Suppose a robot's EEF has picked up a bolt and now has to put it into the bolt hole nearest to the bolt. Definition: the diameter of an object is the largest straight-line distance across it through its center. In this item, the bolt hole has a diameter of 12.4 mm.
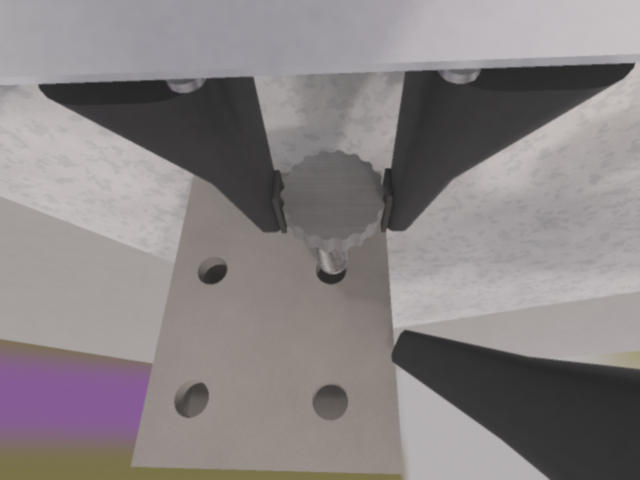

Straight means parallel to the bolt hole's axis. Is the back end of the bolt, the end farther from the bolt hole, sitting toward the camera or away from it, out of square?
Toward the camera
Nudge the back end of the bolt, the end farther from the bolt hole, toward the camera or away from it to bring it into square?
Away from it
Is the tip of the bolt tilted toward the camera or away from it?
away
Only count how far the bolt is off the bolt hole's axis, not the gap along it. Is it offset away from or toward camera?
Away
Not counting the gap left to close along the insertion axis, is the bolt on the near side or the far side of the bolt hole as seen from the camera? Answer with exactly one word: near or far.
far
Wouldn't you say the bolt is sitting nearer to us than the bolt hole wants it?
No
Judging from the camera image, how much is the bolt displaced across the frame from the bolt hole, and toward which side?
1.0 mm toward the right
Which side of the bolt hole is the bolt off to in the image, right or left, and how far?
Right, 1.0 mm
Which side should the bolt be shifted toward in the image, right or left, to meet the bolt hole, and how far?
Left, 1.0 mm
